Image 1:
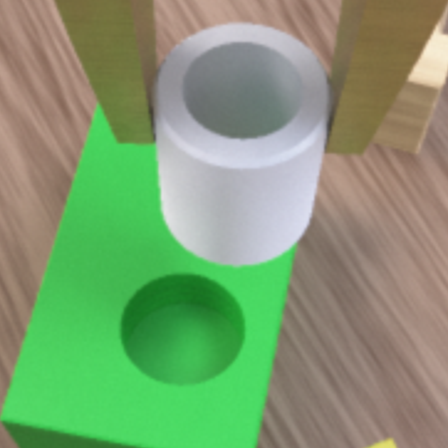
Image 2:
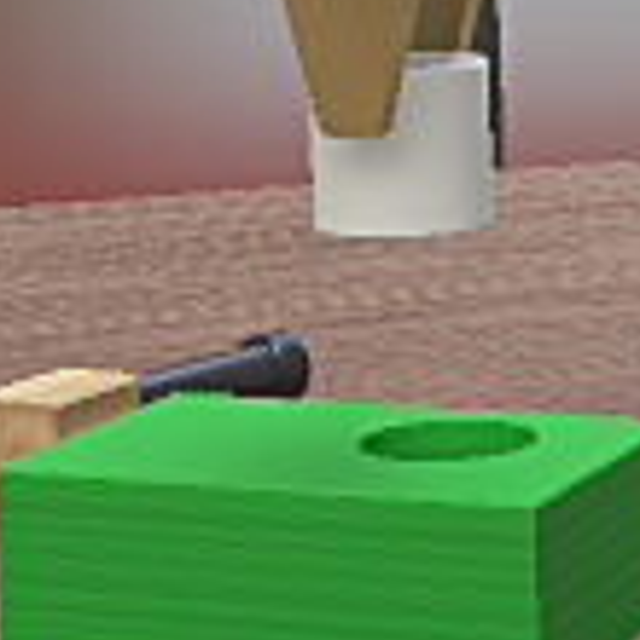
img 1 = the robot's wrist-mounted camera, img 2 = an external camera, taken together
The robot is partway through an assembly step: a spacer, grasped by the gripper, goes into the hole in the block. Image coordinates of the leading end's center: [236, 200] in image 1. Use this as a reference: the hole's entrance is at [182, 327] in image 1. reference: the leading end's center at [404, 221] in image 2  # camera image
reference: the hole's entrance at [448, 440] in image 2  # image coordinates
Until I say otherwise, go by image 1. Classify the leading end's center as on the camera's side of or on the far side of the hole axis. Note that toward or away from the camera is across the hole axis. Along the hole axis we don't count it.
Far side
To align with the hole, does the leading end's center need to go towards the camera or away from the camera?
Towards
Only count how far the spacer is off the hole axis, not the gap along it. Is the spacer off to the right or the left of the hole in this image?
The right
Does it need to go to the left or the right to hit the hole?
left
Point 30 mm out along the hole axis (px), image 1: [177, 254]
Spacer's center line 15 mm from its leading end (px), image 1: [239, 146]
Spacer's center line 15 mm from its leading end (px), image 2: [401, 135]
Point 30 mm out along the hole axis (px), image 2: [441, 264]
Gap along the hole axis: 35.3 mm
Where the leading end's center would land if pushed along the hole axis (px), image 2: [412, 423]
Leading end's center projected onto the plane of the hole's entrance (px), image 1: [232, 294]
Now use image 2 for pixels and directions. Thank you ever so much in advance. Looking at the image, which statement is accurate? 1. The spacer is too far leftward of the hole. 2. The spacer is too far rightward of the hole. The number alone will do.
1
